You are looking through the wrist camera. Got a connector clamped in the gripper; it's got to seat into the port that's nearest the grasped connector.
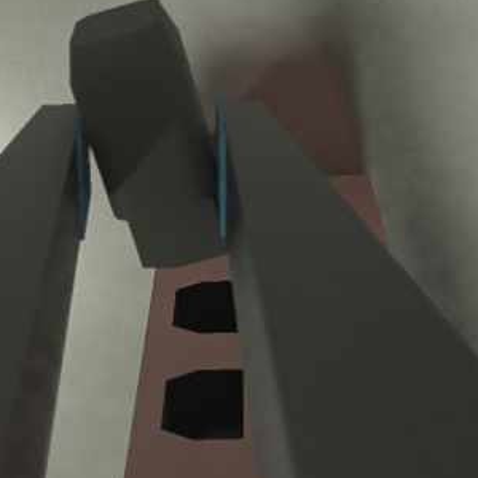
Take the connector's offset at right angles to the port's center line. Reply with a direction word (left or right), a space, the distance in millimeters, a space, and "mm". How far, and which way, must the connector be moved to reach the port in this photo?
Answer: right 1.0 mm
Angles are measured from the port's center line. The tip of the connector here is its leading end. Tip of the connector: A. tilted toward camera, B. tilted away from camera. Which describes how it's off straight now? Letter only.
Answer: A
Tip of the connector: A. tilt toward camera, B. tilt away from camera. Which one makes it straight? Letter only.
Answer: B
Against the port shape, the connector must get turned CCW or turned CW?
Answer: CW
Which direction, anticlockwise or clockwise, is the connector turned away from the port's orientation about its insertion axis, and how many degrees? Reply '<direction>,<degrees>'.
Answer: anticlockwise,5.5
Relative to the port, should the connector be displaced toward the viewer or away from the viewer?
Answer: Away from the viewer
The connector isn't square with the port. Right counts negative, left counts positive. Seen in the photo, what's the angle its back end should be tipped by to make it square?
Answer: -11.8°
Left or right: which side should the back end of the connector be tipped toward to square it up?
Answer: Right
